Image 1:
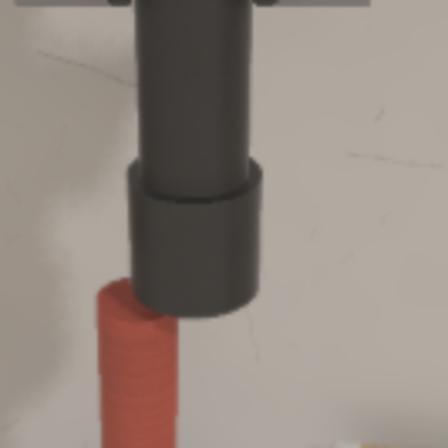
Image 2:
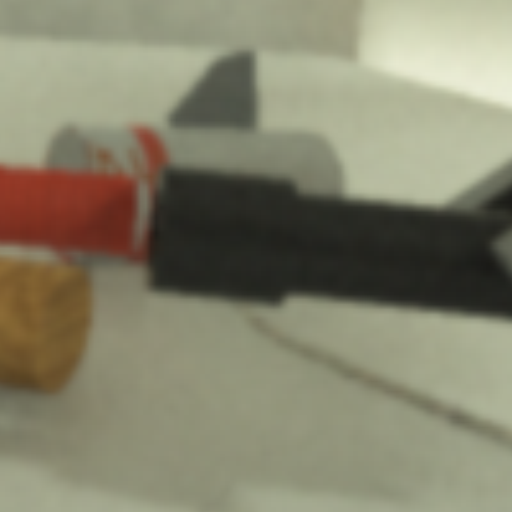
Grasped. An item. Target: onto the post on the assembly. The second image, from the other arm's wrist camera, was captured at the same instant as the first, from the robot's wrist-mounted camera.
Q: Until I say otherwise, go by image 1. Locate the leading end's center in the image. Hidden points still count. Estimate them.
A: x=195, y=285
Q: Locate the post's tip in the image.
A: x=137, y=298
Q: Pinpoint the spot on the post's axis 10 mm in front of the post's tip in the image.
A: x=136, y=219
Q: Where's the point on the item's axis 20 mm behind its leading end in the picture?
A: x=194, y=115
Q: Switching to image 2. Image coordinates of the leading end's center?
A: x=154, y=227
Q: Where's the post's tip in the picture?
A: x=134, y=216
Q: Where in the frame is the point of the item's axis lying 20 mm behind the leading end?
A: x=347, y=249
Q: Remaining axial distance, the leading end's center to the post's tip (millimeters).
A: 1.8 mm
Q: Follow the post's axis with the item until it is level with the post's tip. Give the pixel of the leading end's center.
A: x=137, y=226
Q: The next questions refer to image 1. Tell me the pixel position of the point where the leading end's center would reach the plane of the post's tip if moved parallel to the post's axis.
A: x=194, y=299
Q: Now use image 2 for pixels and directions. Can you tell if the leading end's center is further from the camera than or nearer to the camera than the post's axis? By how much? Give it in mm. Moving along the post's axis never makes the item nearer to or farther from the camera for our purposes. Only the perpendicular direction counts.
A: 6.2 mm nearer
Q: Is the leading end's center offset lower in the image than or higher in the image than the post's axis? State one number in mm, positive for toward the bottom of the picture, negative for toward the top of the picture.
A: 1.0
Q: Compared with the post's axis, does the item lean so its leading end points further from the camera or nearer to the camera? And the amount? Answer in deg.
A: 1° nearer
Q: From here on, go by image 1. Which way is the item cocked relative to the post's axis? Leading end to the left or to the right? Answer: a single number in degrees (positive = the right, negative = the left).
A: 1
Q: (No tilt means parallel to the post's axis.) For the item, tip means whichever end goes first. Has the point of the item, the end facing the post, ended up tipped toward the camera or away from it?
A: Toward the camera
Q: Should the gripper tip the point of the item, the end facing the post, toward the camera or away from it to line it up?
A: Away from it
